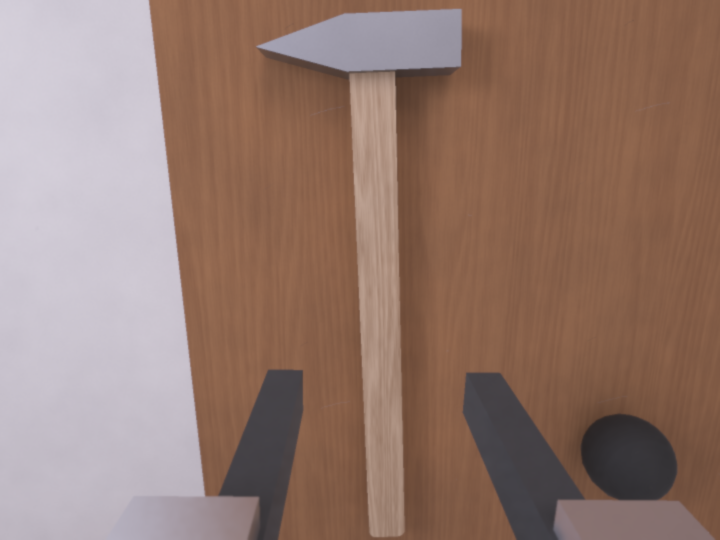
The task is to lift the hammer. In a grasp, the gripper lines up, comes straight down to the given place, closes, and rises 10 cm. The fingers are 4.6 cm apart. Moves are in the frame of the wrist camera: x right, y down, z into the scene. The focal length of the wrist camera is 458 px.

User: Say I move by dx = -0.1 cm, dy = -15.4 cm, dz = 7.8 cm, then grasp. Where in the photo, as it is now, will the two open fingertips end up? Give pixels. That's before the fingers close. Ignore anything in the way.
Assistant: (322, 7) and (423, 10)

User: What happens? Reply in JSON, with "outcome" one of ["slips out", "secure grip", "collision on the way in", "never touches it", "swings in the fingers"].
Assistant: {"outcome": "collision on the way in"}
